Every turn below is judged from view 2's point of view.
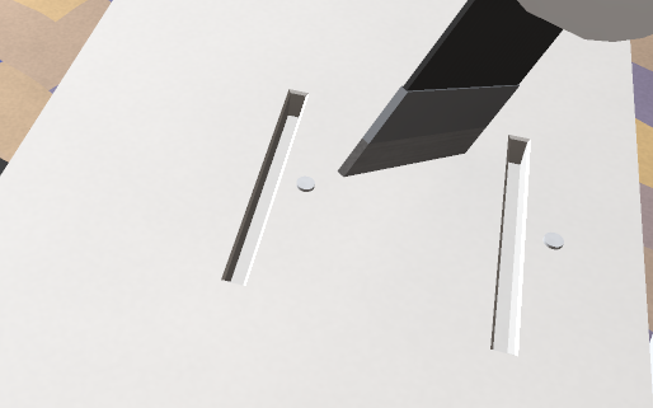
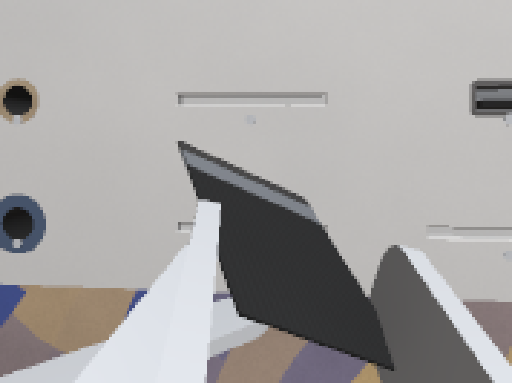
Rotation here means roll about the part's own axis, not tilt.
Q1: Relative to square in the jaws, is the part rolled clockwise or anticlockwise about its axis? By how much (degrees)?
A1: 18 degrees clockwise
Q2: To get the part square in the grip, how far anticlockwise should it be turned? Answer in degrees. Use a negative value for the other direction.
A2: 18
